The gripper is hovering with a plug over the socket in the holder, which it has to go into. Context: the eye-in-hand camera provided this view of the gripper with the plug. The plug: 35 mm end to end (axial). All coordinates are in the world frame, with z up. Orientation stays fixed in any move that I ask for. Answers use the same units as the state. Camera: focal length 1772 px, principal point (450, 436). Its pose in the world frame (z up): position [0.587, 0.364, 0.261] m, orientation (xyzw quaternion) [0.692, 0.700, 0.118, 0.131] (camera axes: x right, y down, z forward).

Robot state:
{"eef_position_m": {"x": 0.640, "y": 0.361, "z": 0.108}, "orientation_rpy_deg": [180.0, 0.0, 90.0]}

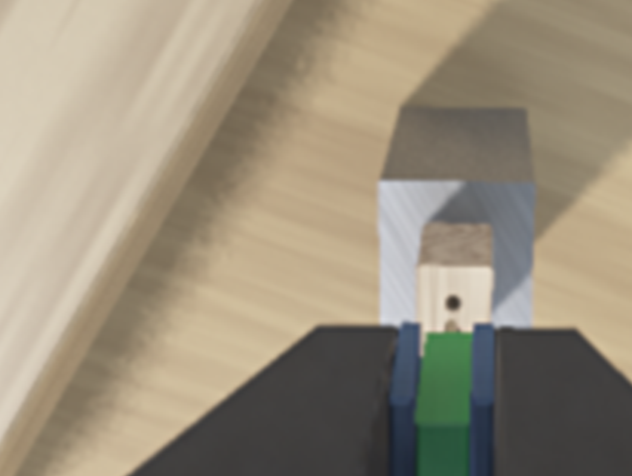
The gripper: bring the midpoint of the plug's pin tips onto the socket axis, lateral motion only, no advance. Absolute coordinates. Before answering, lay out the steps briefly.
Now at {"x": 0.640, "y": 0.361, "z": 0.108}
Move by {"x": 0.003, "y": 0.000, "z": 0.000}
x: 0.640 + 0.003 = 0.643
y: 0.361 + 0.000 = 0.361
z: 0.108 + 0.000 = 0.108
=> {"x": 0.643, "y": 0.361, "z": 0.108}
